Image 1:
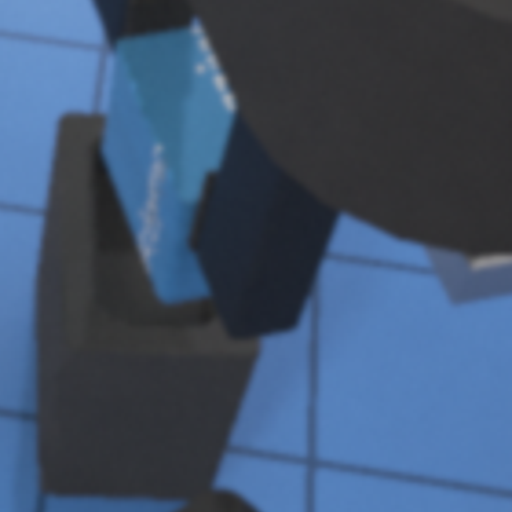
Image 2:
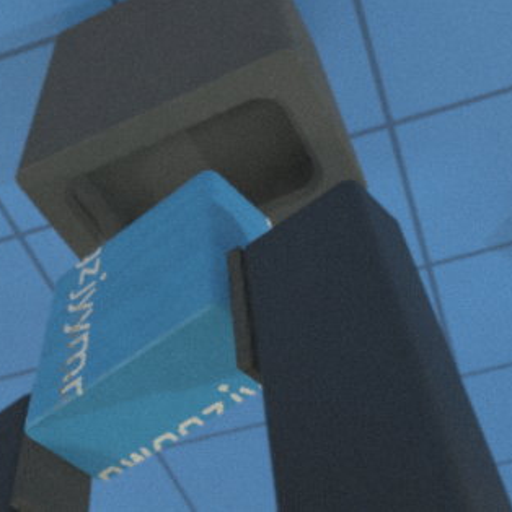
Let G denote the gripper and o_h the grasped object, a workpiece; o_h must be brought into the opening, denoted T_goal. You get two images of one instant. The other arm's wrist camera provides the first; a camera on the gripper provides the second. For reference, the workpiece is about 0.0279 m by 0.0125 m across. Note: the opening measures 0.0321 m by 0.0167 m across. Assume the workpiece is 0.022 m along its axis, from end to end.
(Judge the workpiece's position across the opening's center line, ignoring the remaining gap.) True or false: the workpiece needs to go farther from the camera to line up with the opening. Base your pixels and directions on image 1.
True

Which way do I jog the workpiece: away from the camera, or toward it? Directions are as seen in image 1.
away

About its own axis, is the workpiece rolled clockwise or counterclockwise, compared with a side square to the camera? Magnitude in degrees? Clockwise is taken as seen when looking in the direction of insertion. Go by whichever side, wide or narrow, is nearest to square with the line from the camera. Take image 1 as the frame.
counterclockwise, 27°

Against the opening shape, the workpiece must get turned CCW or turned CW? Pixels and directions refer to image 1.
CW
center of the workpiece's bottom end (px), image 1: (173, 215)
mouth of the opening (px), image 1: (155, 225)
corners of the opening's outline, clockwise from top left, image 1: (92, 137), (204, 141), (222, 322), (100, 317)
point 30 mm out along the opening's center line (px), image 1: (187, 86)
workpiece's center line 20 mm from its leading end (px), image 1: (191, 119)
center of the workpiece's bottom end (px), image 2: (160, 254)
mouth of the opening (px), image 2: (193, 186)
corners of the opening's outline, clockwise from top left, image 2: (61, 188), (274, 93), (324, 184), (123, 266)
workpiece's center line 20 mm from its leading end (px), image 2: (155, 386)
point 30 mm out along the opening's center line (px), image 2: (200, 371)
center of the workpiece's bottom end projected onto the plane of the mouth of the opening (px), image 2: (161, 204)
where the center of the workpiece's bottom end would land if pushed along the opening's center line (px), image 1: (162, 256)

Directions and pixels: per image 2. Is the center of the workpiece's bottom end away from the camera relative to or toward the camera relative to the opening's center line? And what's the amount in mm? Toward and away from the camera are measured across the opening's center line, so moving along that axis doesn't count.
away, 3.2 mm

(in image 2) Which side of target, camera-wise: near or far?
Far.
